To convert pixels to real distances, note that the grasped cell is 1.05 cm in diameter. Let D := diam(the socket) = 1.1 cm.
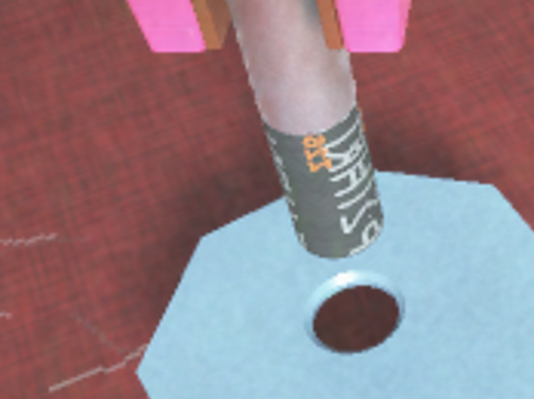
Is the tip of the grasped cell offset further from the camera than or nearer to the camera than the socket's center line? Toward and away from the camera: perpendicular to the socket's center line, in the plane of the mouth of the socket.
Further
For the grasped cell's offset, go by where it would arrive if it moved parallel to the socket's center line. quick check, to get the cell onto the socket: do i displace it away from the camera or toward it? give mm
toward the camera, 3.3 mm
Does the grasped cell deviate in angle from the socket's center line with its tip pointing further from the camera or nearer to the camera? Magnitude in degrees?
0.0°
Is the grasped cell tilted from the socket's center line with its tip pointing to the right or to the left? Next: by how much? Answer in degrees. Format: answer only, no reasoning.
0.0°
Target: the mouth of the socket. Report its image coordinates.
(354, 311)
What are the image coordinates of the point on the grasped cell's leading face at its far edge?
(332, 196)
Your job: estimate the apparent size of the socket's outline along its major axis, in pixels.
89
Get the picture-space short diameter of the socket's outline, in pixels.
69
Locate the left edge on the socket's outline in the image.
(311, 323)
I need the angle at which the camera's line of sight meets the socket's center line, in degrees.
37.0
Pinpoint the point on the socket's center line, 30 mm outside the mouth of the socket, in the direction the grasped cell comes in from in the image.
(311, 152)
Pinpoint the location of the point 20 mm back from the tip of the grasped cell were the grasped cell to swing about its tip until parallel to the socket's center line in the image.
(310, 111)
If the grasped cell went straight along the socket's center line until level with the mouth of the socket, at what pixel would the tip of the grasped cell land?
(356, 289)
